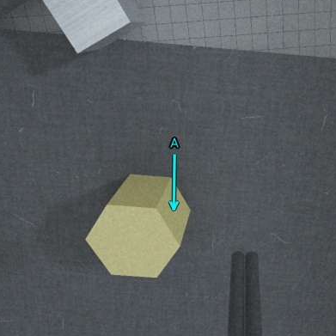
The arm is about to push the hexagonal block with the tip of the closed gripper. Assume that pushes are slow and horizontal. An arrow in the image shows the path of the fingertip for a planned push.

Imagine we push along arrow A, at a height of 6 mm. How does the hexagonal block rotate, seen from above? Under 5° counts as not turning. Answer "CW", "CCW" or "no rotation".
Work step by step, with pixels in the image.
The push goes from (174, 155) to (173, 209).
In the image, it goes mostly down.
The center of mass is at (142, 223). Projected to the push's height, it's at (148, 212).
The push's line passes right of the center of mass.
Pushing down, right of the center of mass, turns it clockwise.
Answer: CW
